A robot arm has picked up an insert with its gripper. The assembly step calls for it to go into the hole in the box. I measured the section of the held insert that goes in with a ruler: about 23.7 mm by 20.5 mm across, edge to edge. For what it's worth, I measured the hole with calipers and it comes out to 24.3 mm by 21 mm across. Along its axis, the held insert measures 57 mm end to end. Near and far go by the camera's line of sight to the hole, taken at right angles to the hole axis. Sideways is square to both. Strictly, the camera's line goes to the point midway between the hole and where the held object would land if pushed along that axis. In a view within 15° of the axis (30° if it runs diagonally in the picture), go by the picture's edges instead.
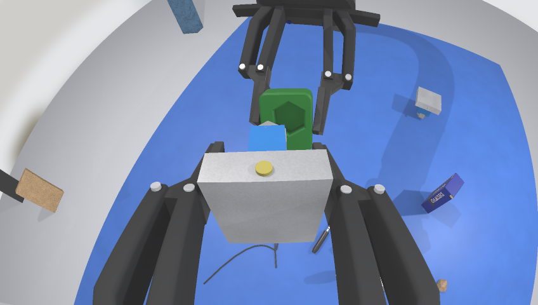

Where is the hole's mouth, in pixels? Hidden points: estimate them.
[288, 119]
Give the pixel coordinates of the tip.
[268, 135]
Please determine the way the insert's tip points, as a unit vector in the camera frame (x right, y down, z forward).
[0.00, -0.71, 0.70]
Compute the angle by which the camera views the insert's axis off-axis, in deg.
41°
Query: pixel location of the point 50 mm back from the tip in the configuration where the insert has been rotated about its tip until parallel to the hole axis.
[244, 182]
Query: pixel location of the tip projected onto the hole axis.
[284, 131]
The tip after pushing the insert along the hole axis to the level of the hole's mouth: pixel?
[275, 122]
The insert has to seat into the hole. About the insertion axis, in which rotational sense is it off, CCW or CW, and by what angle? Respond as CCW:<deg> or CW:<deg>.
CW:3
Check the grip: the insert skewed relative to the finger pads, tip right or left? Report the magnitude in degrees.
0°
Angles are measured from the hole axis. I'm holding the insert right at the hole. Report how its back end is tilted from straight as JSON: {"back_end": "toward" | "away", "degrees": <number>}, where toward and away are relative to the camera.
{"back_end": "away", "degrees": 13}
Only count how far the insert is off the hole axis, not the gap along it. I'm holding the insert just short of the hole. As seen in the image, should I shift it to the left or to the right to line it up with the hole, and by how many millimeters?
To the right, 8 mm
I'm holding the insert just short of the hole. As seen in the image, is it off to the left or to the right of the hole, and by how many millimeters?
To the left, 8 mm
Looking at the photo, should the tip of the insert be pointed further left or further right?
It should be pointed further right.
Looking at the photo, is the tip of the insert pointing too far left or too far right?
It's pointing too far left.
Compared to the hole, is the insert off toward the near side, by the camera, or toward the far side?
Toward the far side, 6 mm.
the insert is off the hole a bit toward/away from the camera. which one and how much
away, 6 mm
